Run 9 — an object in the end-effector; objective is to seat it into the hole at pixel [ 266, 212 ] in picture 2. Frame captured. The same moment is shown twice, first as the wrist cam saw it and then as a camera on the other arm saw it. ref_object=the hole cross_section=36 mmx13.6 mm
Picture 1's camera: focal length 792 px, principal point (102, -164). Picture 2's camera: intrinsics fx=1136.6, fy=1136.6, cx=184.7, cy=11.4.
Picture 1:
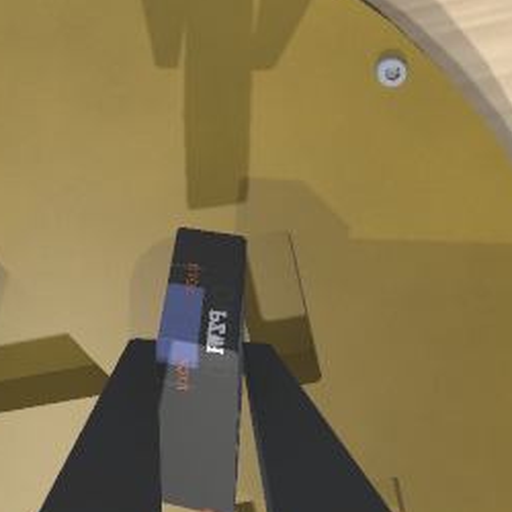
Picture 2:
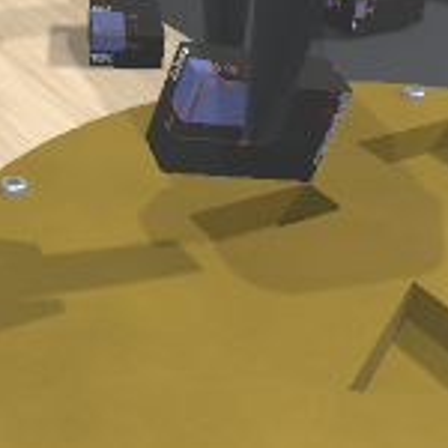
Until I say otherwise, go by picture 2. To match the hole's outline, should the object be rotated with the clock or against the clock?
against
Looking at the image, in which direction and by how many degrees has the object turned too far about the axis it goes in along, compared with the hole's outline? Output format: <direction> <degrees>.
clockwise 13.0
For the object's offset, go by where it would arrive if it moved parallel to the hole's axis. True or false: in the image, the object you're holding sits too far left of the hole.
True
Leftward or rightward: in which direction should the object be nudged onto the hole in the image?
Rightward
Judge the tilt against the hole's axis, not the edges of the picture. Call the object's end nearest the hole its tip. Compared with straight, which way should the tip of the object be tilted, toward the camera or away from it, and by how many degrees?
Toward the camera, 4.6°
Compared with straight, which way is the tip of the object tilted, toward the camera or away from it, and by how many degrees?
Away from the camera, 4.6°
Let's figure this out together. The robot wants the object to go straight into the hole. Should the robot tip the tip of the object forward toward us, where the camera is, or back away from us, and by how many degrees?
Forward toward us, 4.6 degrees.
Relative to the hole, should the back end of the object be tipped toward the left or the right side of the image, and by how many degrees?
Toward the left side, 14.2 degrees
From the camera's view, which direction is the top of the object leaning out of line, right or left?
Right
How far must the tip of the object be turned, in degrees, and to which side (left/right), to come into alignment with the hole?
14.2 degrees, right
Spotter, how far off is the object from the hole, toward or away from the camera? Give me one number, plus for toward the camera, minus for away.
+22.8 mm
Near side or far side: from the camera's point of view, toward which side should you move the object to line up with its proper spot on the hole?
Far side
